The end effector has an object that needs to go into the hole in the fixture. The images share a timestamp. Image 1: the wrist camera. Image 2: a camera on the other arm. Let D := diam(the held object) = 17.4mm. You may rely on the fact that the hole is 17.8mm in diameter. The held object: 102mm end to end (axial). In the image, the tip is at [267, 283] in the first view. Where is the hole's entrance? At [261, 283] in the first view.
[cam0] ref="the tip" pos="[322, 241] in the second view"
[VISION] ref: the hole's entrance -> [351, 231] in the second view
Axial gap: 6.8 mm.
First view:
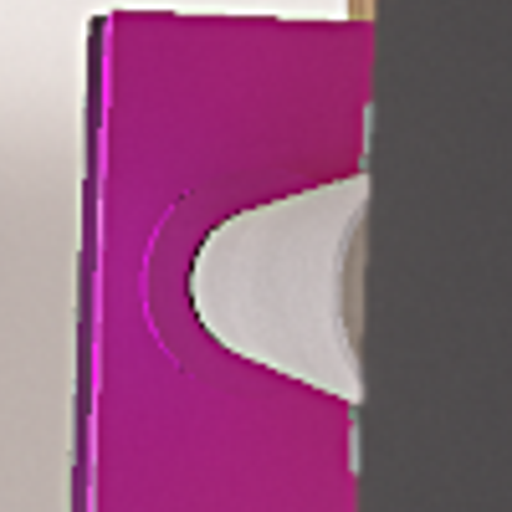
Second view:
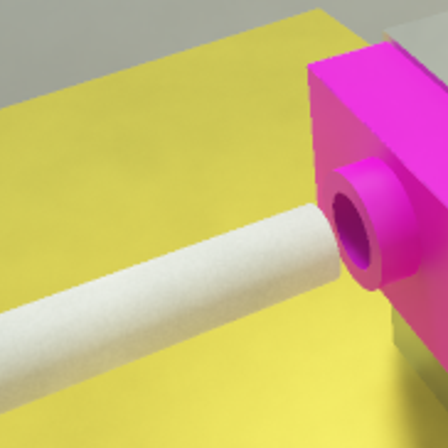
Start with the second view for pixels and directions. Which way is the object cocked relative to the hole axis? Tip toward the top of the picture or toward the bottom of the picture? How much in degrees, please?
0°
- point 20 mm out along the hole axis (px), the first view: [282, 283]
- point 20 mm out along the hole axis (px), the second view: [265, 263]
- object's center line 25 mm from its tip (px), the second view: [210, 284]
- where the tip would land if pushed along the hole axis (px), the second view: [351, 230]
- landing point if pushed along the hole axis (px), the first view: [260, 283]
